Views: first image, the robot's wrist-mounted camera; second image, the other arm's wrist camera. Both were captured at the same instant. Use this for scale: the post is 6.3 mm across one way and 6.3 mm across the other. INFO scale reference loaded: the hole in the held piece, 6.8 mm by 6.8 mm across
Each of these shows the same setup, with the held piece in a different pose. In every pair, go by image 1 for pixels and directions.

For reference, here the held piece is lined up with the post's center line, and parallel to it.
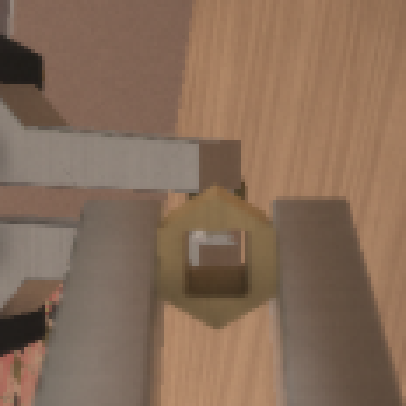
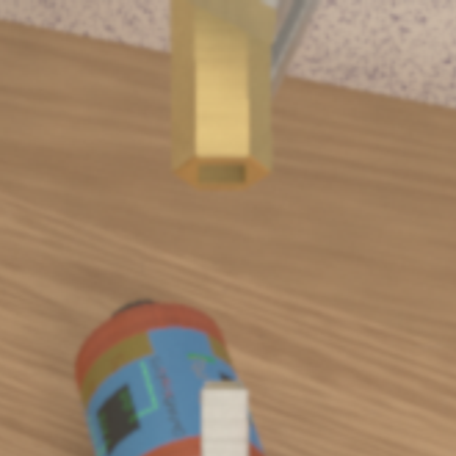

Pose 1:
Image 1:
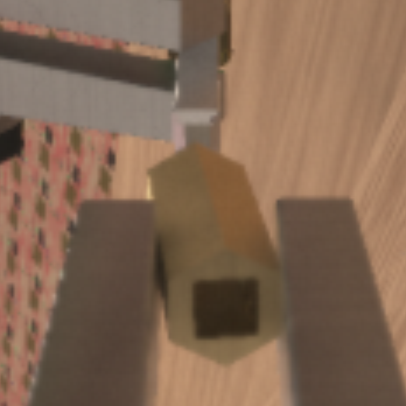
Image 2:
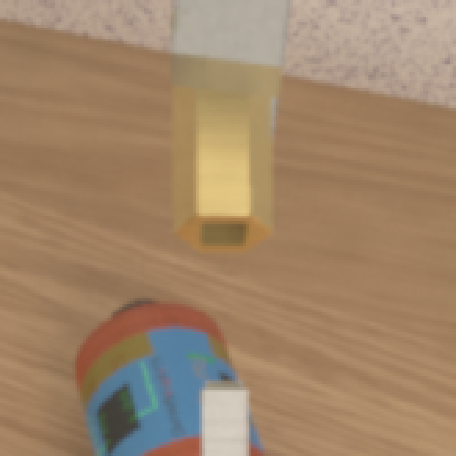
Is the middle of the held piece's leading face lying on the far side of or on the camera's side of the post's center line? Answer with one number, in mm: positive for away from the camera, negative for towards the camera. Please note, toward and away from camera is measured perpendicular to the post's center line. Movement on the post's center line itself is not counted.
+0.1

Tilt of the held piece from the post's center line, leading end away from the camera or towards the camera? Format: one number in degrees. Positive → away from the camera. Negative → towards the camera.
+0.4
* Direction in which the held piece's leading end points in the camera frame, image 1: [-0.14, -0.44, 0.89]
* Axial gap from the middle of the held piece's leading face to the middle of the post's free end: 20.1 mm

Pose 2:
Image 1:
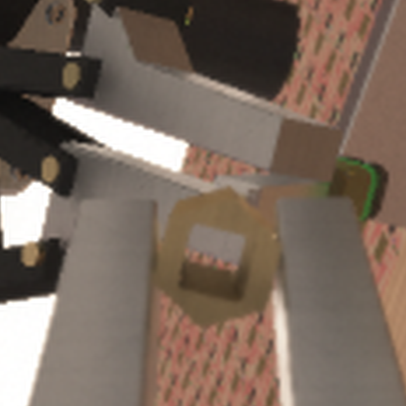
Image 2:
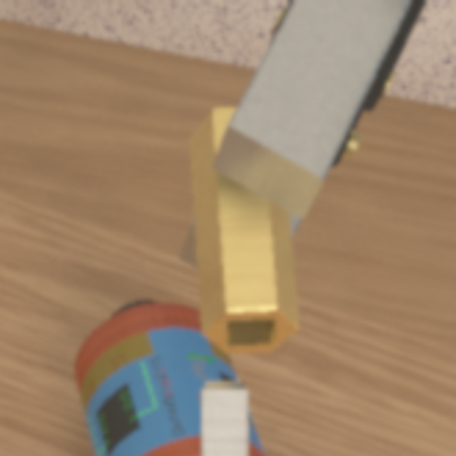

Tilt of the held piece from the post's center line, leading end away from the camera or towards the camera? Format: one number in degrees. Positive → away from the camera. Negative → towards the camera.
+15.5
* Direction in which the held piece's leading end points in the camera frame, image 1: [-0.03, -0.11, 0.99]
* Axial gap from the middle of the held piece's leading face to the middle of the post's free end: 7.2 mm

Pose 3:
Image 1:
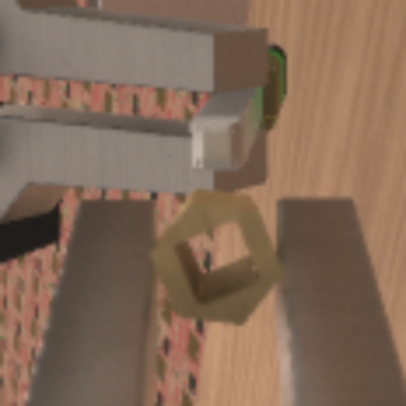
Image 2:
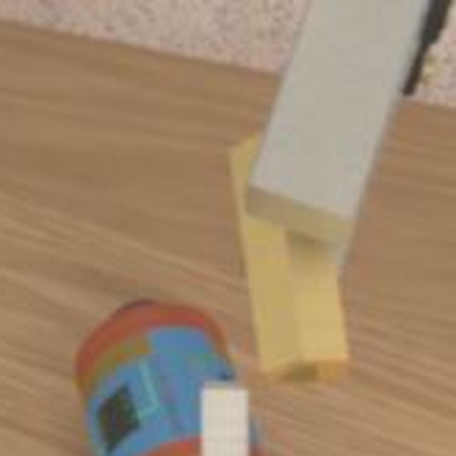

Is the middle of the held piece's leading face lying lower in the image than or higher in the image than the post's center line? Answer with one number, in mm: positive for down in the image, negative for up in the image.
+11.4

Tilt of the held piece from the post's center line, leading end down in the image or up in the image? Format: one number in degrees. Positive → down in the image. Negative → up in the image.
+7.7
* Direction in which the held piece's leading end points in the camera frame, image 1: [-0.03, -0.11, 0.99]
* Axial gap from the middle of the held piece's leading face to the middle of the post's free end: 1.2 mm
